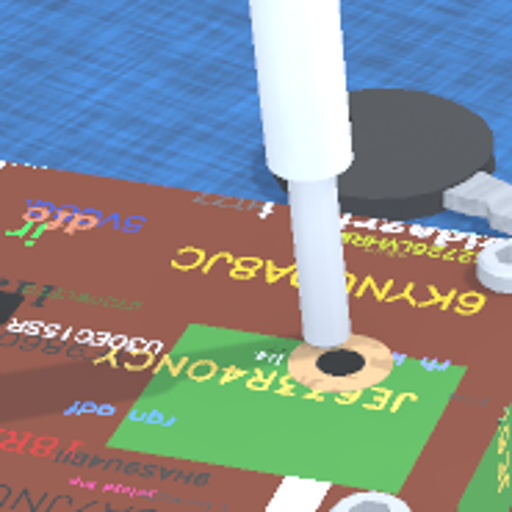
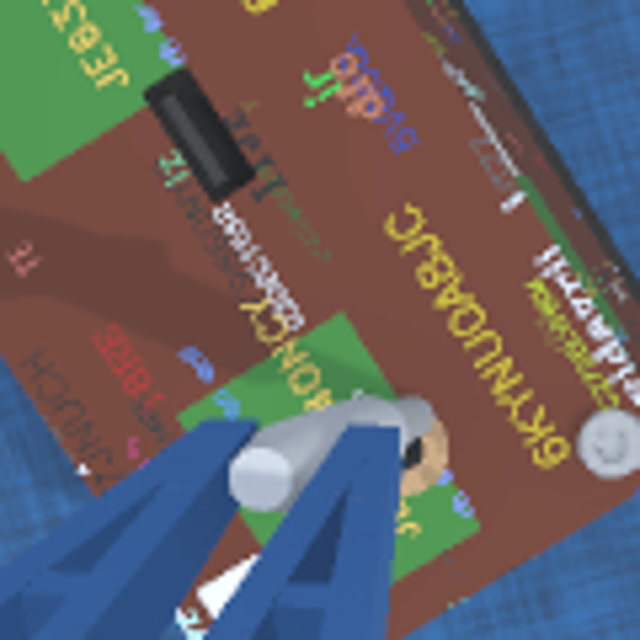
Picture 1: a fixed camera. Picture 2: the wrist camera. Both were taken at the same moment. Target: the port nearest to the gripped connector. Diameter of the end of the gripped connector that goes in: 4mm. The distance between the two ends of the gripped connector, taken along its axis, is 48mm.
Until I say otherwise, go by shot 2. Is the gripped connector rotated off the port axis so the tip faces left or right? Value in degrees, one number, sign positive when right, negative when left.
2

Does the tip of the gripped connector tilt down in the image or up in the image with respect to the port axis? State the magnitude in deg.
1° down
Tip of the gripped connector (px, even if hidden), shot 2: (414, 416)
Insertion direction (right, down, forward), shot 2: [-0.01, -0.10, 0.99]
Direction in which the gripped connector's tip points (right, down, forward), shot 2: [0.02, -0.08, 1.00]

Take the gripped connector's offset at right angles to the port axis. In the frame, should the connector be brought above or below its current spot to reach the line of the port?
Below

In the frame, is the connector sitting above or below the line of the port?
Above
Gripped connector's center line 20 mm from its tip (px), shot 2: (361, 438)
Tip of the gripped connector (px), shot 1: (327, 339)
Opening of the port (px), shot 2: (402, 449)
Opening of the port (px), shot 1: (340, 362)
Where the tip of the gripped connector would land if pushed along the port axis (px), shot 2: (415, 416)
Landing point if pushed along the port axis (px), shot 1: (327, 341)
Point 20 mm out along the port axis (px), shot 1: (330, 160)
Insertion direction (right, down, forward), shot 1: [-0.06, 0.81, 0.59]
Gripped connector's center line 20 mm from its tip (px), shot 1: (307, 138)
